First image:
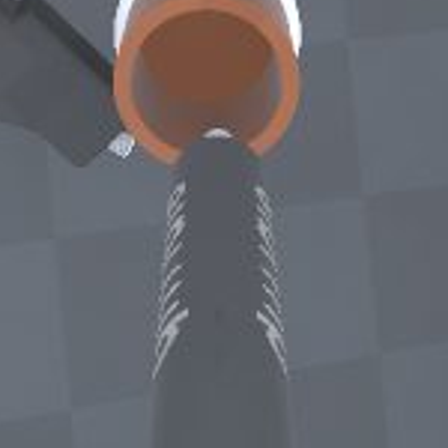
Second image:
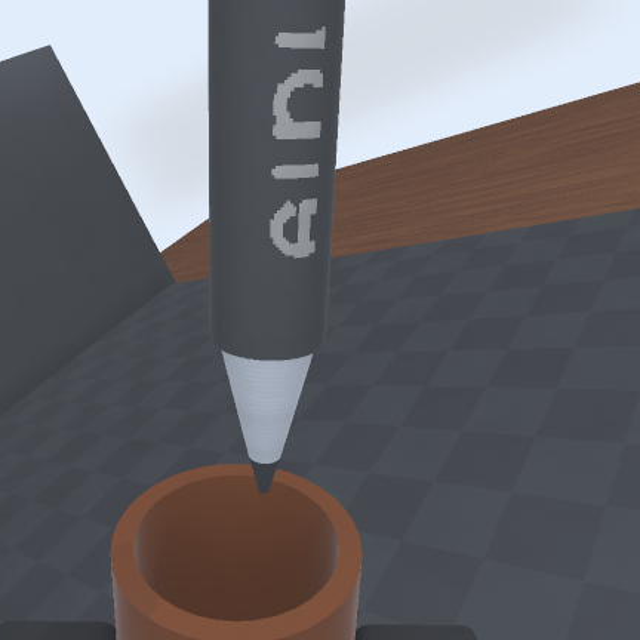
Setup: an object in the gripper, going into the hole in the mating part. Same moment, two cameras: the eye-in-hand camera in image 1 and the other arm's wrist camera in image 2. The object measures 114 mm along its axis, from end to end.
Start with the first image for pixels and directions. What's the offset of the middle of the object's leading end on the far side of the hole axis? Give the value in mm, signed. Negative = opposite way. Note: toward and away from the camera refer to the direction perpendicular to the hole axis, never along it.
5.2
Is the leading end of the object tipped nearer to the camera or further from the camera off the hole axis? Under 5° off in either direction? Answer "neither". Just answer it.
neither
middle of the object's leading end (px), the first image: [217, 129]
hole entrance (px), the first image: [206, 83]
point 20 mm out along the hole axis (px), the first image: [205, 142]
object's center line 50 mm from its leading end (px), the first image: [220, 344]
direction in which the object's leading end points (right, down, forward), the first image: [0.02, -0.24, 0.97]
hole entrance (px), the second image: [236, 537]
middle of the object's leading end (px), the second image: [263, 490]
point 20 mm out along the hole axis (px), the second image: [238, 328]
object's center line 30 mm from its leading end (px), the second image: [271, 172]
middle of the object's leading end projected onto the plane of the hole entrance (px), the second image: [263, 502]
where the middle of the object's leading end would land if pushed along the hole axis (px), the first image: [217, 125]
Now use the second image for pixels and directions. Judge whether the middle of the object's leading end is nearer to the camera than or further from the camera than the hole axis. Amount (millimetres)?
further, 4.8 mm
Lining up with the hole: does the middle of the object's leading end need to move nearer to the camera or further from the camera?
nearer
